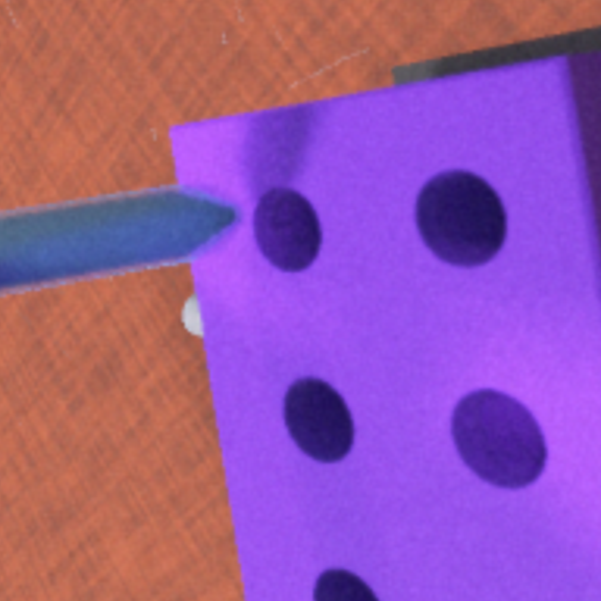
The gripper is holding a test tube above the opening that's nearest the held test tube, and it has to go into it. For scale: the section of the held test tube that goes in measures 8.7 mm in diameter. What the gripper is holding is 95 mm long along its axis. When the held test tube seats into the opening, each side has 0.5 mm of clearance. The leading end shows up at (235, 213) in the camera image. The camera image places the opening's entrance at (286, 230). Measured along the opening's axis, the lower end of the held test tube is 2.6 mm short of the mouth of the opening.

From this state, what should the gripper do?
Shift the test tube 2.7 mm toward the bottom of the picture and 4.2 mm nearer to the camera. Then push it straight in.

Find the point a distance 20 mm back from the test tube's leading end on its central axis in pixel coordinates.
(93, 237)

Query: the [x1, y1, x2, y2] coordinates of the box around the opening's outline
[252, 187, 321, 272]

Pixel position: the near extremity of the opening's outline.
(320, 224)

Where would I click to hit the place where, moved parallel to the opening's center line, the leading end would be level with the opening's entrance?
(252, 211)

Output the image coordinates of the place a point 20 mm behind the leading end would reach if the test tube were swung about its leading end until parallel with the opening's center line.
(93, 237)

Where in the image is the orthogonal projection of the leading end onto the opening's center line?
(268, 233)
